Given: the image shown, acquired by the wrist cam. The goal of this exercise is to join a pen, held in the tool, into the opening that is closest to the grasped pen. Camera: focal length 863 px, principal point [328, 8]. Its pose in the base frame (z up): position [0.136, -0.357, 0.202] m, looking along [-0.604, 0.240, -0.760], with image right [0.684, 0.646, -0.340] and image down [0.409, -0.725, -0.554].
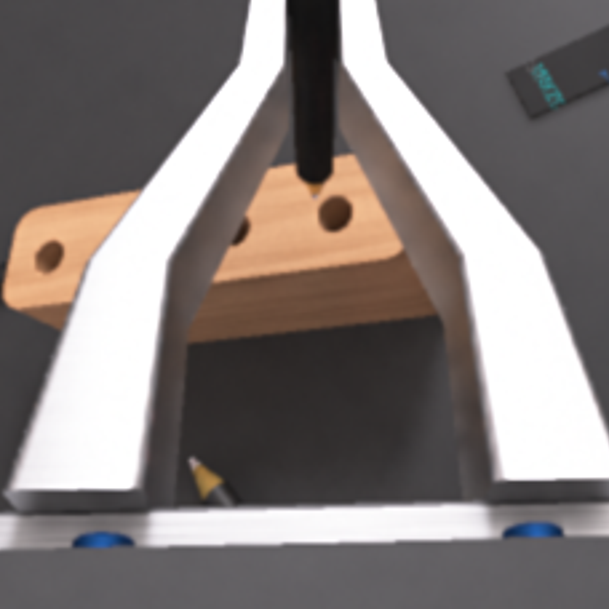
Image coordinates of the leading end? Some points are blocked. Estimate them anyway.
[315, 197]

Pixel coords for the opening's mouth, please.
[334, 213]

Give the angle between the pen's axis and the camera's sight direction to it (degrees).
31°

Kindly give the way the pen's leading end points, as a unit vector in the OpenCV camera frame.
[0.00, 0.69, 0.72]

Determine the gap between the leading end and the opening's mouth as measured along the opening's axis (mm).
15.5 mm

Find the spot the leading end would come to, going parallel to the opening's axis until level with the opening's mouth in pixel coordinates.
[341, 226]

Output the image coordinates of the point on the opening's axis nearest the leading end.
[308, 184]

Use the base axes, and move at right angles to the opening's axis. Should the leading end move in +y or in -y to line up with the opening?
+y

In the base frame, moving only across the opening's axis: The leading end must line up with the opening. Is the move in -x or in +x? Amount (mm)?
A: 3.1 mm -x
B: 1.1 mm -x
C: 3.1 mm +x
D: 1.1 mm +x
A

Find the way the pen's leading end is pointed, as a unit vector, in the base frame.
[-0.15, -0.33, -0.93]

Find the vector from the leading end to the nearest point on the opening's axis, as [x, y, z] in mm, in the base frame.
[-3.1, 1.2, 0.0]

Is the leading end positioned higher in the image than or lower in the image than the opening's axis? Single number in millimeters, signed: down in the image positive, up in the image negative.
3.0

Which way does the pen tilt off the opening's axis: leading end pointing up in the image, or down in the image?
down

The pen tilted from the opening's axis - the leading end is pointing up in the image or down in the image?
down

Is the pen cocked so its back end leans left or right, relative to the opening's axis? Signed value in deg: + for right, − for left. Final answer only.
20

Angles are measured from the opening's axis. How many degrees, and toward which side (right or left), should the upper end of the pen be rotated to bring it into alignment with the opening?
20° to the left

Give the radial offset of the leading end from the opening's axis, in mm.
3.3 mm
